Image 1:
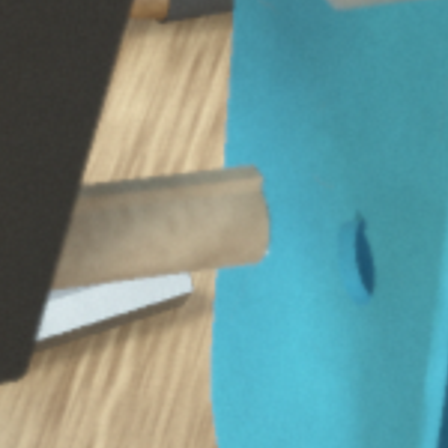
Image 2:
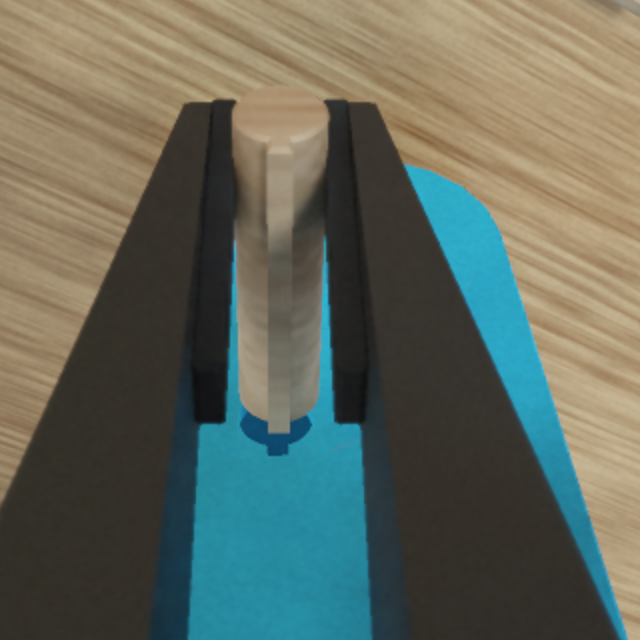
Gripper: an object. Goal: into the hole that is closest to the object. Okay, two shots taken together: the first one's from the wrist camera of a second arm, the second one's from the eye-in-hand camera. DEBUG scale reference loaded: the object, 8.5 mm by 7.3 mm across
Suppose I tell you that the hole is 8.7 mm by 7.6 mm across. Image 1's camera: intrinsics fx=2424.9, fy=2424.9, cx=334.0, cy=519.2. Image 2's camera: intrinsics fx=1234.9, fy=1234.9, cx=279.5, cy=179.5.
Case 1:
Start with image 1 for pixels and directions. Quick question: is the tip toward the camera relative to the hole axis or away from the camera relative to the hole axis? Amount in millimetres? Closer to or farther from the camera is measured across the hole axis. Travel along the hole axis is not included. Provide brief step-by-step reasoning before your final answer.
Image 1: tip at (254, 219), hole at (355, 263)
Image 2: tip at (279, 393), hole at (275, 417)
Let g be the gap along the axis, d the offset away from image 1's camera, and s the offset downward in image 1
s ≈ -5.1 mm
In image 1 it looks 7.7 mm out along the axis: 0.91 g + 0.41 d + 0.01 s = 7.7
In image 2 it looks 0.3 mm across the axis (right is positive): 0.79 d - 0.62 s = 0.3
Solving: g = 10.1 mm, d = -3.6 mm
=> toward, 3.6 mm
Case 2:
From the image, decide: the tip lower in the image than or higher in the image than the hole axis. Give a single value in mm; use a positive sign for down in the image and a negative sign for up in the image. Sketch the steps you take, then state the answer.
Tip at (254, 219), hole at (355, 263)
Gap along the axis ≈ 10.1 mm
Pushed straight in, it lands at (362, 200)
Its miss has a component of 60.2 px up in the image
Scale that way ≈ 11.7 px/mm
Offset = 60.2 / 11.7 = 5.1 mm
=> -5.1
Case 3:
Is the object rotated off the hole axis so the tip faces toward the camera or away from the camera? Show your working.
If it were straight, the object would be seen about 68° from end-on
It's seen about 66° from end-on
Its rear end leans 68 - 66 = 2° toward the camera, so its tip points away from the camera
=> away
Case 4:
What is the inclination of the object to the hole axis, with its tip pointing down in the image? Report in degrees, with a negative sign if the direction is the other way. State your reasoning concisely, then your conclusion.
Tip at (254, 219)
10 mm back along its center line: (143, 233)
If it were straight, that would be at (142, 238)
The difference has a component of 5.1 px up in the image
At about 12.29 px/mm, that's 5.1 / 12.29 = 0.4 mm
Its rear end leans asin(0.4 / 10) = 2° that way, so its tip points down in the image
=> +2
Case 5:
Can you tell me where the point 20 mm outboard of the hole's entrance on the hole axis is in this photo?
(140, 302)
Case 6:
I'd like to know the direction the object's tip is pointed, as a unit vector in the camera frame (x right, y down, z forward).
[0.90, -0.17, 0.41]
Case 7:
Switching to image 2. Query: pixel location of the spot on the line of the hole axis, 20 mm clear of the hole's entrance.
(275, 267)
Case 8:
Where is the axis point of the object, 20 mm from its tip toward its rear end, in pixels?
(279, 231)
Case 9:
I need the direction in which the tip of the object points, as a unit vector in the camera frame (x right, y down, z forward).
[0.00, 0.77, 0.64]
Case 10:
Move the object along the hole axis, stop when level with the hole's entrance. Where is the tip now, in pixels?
(279, 466)
